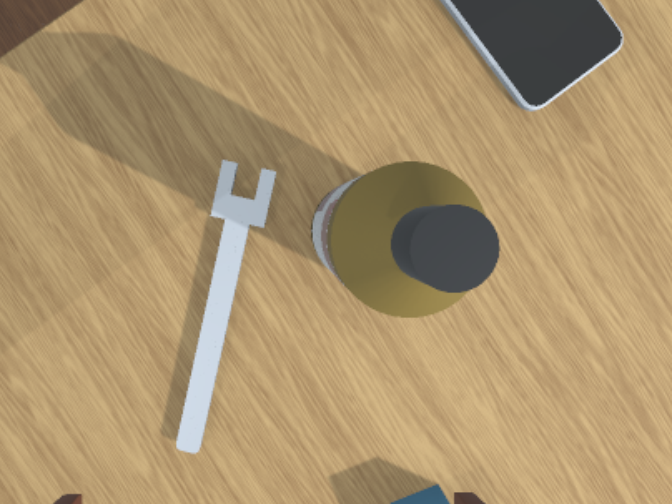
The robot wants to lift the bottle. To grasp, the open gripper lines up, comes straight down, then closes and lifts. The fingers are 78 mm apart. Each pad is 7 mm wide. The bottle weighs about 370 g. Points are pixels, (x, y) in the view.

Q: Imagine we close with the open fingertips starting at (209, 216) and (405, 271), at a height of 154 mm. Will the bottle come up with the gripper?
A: No
